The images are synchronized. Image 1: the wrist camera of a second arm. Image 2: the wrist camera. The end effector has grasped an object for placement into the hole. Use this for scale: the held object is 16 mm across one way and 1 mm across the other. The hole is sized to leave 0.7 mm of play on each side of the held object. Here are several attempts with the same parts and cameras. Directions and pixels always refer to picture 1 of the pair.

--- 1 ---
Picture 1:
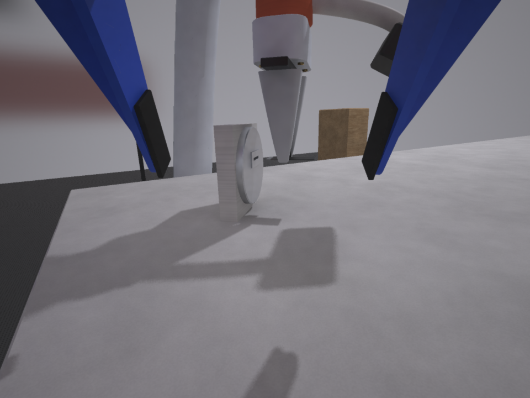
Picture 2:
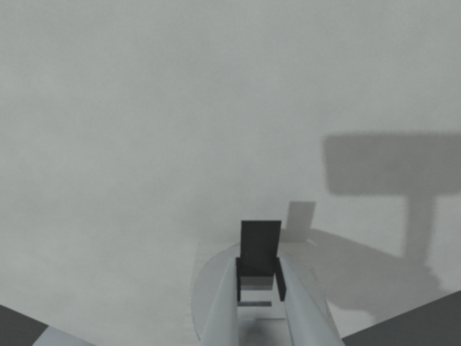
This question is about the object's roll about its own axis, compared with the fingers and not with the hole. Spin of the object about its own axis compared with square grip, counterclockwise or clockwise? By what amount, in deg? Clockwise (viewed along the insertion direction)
0°
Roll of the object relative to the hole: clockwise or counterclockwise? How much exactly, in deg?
0°
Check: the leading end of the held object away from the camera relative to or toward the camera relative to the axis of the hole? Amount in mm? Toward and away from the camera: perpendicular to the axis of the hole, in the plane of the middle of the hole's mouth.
0.0 mm
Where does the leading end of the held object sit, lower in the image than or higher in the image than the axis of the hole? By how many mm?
0.0 mm
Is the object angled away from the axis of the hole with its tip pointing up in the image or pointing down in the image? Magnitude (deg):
0°

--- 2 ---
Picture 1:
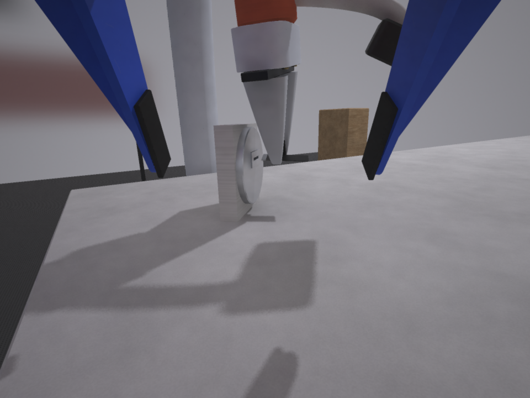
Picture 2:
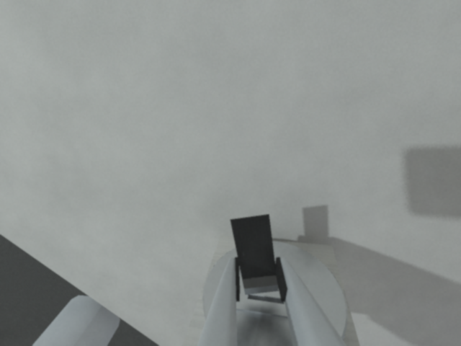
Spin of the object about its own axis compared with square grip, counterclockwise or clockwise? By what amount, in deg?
0°
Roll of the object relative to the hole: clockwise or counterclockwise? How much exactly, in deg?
11° counterclockwise
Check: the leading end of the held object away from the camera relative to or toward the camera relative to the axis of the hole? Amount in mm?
1.7 mm away
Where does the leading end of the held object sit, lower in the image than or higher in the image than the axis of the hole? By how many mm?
1.1 mm higher
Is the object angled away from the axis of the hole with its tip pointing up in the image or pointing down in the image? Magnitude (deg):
1° up

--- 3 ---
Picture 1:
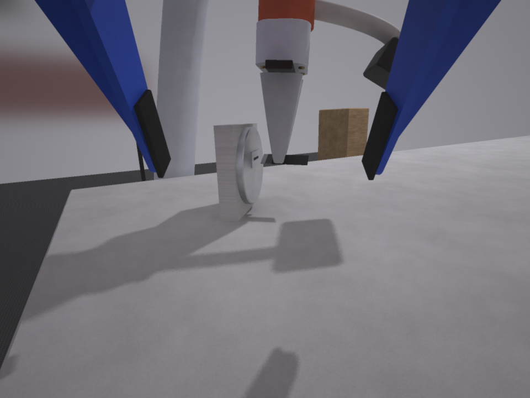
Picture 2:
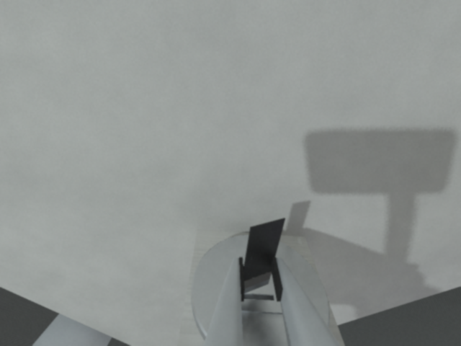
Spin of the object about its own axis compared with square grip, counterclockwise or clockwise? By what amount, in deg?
24° counterclockwise
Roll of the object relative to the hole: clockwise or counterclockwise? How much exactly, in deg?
24° counterclockwise
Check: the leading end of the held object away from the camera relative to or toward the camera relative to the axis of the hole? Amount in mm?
2.2 mm away
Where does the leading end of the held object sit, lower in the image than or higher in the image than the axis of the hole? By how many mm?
0.4 mm lower
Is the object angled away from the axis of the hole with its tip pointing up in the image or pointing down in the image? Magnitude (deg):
2° up

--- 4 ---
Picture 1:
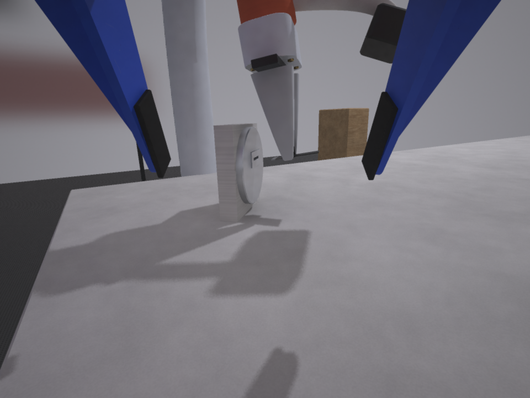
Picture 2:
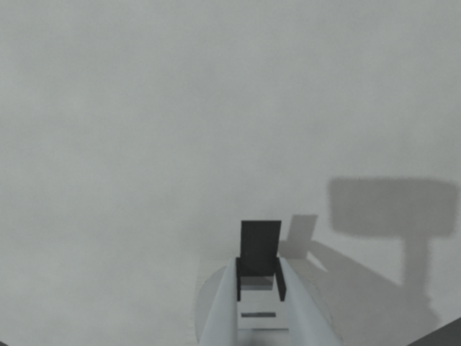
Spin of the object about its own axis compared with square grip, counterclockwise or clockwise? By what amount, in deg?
0°
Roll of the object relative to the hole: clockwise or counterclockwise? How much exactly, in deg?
1° clockwise
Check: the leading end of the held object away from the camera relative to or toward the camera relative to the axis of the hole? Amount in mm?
2.0 mm away
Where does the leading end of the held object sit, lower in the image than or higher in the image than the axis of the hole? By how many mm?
0.6 mm lower
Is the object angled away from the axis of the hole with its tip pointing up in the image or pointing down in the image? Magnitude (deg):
9° down
